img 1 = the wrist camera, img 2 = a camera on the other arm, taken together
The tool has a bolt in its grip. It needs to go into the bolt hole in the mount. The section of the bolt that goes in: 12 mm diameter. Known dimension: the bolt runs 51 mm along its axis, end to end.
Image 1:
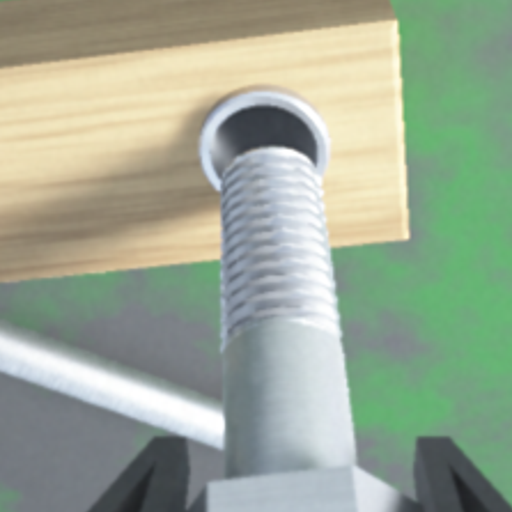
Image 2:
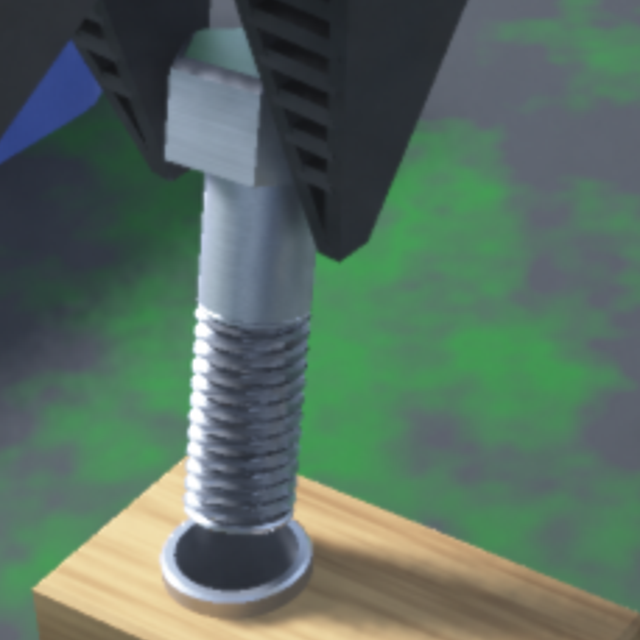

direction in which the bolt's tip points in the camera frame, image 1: [-0.08, -0.75, 0.66]
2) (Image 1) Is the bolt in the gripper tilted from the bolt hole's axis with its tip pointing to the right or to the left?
left
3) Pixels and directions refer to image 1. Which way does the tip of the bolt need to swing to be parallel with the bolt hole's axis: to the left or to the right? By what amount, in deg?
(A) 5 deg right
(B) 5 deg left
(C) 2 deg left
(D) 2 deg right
A
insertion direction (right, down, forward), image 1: [-0.01, -0.56, 0.83]
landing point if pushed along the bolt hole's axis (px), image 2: [241, 539]
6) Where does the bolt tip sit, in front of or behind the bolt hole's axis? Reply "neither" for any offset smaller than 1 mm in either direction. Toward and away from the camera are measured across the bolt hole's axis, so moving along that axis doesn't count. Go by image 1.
behind
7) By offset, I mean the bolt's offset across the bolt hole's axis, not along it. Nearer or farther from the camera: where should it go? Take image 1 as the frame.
nearer
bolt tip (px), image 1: [270, 182]
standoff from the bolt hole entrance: 3.9 mm
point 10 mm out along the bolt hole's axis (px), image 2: [229, 476]
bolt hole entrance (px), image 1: [264, 154]
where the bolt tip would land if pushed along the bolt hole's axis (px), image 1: [270, 166]
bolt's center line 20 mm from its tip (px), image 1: [280, 321]
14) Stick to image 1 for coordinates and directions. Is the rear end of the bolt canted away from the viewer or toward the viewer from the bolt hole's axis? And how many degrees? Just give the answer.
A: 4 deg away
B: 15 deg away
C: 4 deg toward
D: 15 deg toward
B
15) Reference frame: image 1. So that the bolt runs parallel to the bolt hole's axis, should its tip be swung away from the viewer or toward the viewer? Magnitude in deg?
away, 15 deg
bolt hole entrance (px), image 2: [236, 549]
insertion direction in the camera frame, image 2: [-0.01, 0.82, 0.57]
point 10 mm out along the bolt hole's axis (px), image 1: [261, 197]
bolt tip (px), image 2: [239, 511]
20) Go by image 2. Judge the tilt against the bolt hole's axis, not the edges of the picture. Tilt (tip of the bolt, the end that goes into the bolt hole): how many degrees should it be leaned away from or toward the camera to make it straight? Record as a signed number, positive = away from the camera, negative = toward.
13°
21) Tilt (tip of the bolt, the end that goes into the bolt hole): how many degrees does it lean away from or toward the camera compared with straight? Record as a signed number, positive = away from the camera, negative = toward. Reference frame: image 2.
-13°
